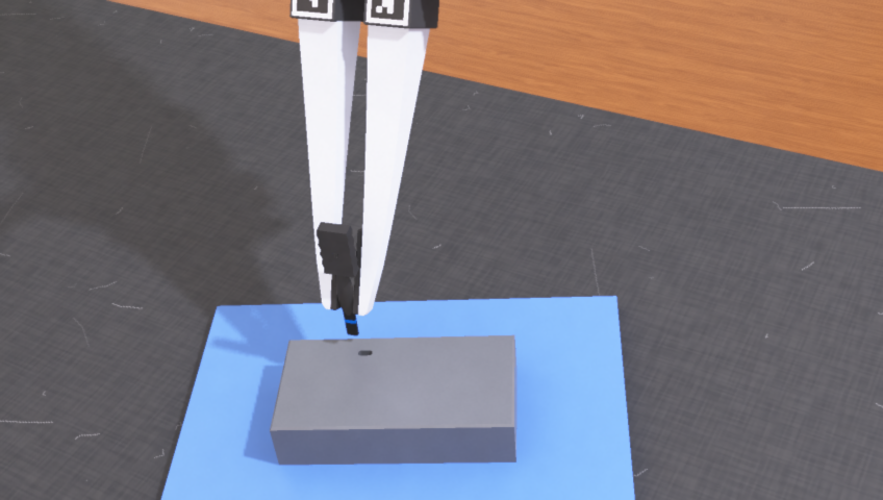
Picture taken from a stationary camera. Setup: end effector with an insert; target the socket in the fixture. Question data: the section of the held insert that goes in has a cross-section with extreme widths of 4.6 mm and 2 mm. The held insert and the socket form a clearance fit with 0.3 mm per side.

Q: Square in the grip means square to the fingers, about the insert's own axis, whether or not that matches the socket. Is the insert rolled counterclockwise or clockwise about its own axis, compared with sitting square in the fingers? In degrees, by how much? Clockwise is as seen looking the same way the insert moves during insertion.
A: Can't tell exactly from this view: probably between 6° clockwise and 22° counterclockwise. I'd look again from closer, or from another side.
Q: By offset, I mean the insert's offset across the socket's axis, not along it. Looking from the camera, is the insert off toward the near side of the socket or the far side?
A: Far side
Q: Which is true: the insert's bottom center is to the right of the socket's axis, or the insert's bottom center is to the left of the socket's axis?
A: Left
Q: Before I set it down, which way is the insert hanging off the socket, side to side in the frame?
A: Left
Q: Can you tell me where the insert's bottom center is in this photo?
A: (353, 333)
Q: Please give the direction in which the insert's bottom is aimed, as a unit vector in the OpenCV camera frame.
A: [0.08, 0.73, 0.68]
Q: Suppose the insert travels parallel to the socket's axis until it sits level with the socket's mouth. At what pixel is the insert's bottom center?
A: (354, 341)
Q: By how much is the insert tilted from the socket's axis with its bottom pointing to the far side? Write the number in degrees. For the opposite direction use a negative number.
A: 2
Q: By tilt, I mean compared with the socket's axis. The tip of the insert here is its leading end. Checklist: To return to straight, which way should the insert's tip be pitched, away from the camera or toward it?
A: The tip should be pitched 2° toward the camera.
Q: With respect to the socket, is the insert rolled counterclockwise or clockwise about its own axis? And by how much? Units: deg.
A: Unclear from this view: somewhere between 23° clockwise and 5° counterclockwise. I'd look again from closer, or from another side.
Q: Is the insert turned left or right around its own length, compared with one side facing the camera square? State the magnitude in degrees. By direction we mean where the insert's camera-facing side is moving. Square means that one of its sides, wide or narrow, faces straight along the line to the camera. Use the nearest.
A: Hard to tell from this view: probably between 49° left and 20° left. A closer look or another angle would help.
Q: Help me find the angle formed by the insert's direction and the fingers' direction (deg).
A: 31°
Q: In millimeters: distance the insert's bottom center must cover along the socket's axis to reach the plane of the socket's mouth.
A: 4 mm
